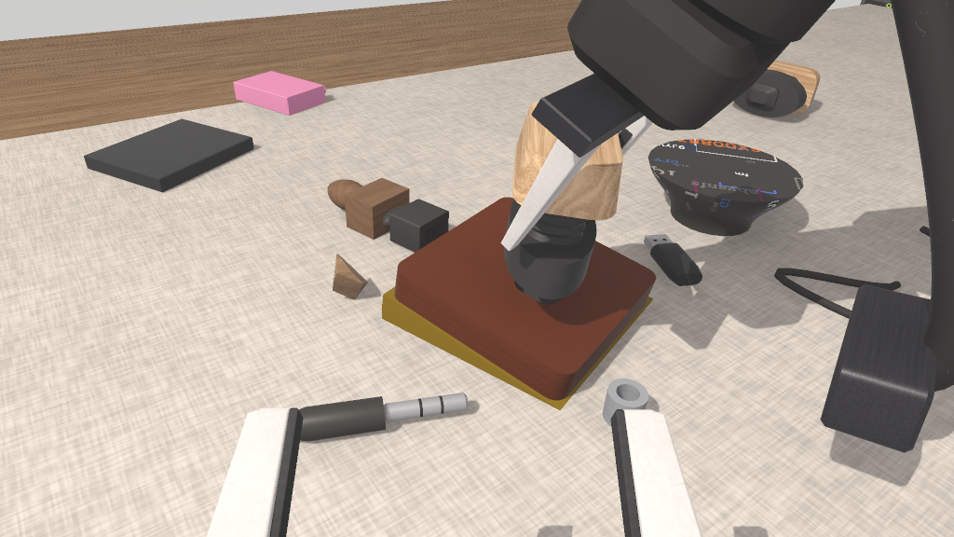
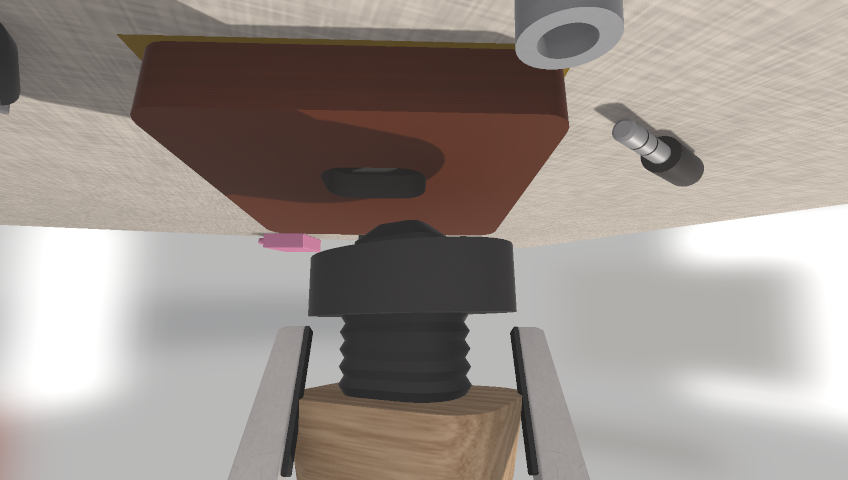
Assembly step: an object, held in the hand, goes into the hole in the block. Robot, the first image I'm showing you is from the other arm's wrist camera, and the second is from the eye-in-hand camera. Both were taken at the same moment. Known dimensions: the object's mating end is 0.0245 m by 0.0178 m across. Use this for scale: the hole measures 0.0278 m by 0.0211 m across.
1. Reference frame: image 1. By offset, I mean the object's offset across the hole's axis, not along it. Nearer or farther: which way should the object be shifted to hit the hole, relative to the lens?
Farther
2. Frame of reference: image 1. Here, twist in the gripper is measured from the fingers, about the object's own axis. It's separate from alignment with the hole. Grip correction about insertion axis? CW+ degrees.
+31°
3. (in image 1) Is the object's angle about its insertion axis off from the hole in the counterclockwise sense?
Yes.
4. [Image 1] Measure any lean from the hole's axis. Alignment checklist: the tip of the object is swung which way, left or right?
right
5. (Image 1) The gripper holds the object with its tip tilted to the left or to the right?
The tip is tilted to the right.
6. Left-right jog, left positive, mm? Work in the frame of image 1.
-3.3 mm
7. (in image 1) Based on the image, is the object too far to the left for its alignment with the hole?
Yes
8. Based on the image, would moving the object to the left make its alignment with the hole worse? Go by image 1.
Yes
